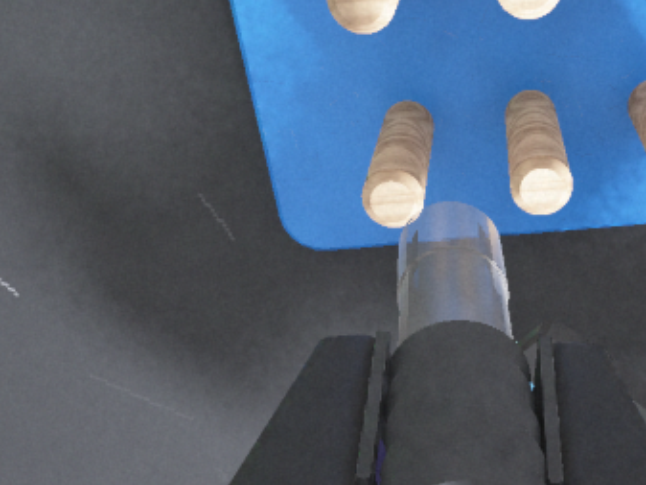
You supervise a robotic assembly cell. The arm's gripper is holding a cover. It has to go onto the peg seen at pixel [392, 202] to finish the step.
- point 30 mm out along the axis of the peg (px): (371, 295)

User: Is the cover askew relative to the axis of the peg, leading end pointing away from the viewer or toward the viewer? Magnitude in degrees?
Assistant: 1 deg toward

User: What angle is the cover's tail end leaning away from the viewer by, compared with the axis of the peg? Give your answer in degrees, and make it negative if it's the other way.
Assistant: 1
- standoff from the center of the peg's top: 18.5 mm
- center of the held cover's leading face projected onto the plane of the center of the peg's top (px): (453, 195)

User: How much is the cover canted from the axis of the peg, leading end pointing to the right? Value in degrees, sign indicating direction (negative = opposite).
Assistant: -3

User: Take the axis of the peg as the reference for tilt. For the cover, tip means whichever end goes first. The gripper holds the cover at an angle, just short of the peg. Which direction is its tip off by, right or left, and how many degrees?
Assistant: Left, 3 degrees
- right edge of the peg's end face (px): (413, 205)
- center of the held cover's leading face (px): (449, 247)
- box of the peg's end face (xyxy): [370, 181, 413, 222]

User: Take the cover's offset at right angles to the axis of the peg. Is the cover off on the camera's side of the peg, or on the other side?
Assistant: the camera's side
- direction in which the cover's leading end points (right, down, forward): [-0.08, -0.56, 0.82]
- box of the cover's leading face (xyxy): [398, 200, 500, 292]
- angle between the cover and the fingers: 9 deg

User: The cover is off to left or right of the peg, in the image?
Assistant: Right

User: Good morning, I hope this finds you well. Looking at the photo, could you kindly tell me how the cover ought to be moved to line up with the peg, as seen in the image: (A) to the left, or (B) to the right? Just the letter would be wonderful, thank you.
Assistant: A

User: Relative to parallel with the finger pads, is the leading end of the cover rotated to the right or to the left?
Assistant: left
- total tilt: 3 deg
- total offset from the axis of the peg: 9.3 mm
